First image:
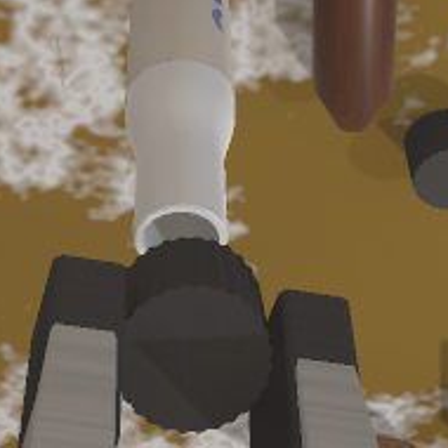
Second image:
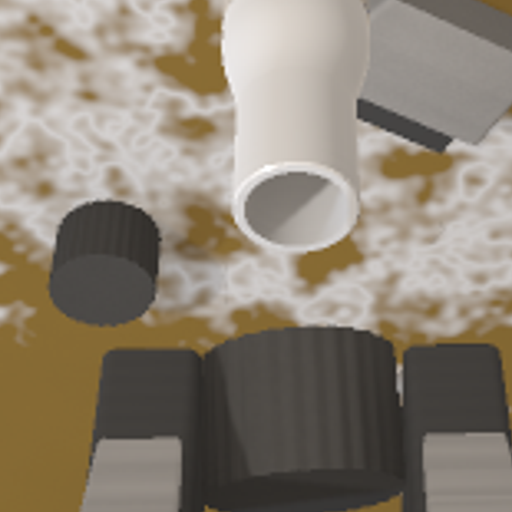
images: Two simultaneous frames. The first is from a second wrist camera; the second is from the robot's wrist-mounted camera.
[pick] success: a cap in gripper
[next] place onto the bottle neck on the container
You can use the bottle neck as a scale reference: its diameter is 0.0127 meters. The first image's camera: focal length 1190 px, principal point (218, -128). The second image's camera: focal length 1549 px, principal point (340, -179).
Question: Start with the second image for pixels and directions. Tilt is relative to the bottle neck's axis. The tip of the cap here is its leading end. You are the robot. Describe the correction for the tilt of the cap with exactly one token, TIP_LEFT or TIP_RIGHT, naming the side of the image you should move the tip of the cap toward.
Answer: TIP_RIGHT
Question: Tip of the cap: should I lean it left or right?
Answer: Right.
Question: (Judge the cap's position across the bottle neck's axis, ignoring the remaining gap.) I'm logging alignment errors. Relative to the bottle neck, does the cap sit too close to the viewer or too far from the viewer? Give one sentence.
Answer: It sits too far from the viewer.
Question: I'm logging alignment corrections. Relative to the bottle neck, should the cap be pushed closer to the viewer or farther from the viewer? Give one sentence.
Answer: It should be pushed closer to the viewer.
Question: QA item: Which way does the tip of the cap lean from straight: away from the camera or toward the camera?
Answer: The tip leans 22° toward the camera.
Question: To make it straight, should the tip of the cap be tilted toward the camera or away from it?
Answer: The tip should be tilted 22° away from the camera.
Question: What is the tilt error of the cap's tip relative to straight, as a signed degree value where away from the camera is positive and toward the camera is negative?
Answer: -22°
